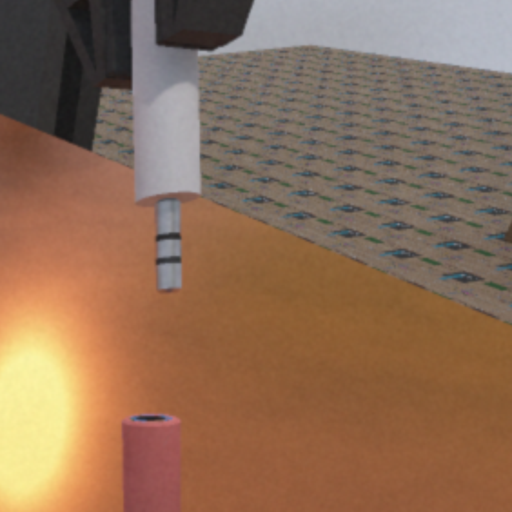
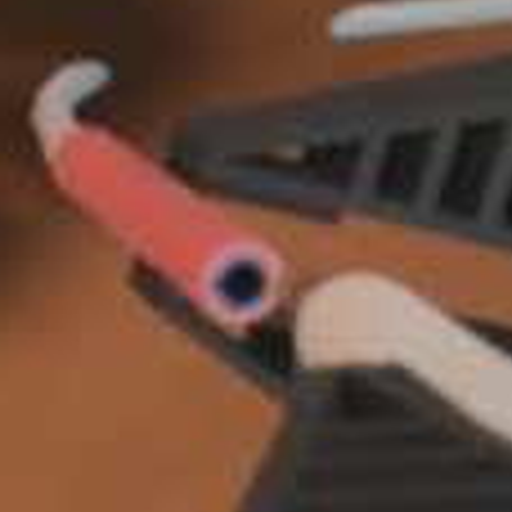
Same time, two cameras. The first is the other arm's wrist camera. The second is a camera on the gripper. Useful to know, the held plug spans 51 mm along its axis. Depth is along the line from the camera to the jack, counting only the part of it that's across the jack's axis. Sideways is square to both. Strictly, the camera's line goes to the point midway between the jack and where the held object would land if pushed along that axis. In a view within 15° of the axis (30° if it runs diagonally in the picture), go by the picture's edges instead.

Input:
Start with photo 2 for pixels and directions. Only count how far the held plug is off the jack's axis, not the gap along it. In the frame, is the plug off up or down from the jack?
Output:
up
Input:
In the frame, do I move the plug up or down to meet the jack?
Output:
down
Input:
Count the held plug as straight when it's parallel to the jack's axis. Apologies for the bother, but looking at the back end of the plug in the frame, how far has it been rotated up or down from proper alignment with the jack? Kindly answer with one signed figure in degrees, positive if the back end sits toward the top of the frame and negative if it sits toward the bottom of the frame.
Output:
+4.7°
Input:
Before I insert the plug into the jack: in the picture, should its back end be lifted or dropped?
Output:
Dropped
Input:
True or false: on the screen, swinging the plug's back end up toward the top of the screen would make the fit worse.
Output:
True
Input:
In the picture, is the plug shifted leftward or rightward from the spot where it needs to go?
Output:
It's shifted leftward.
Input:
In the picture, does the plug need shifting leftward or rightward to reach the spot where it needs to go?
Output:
It needs shifting rightward.
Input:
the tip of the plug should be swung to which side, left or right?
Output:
left
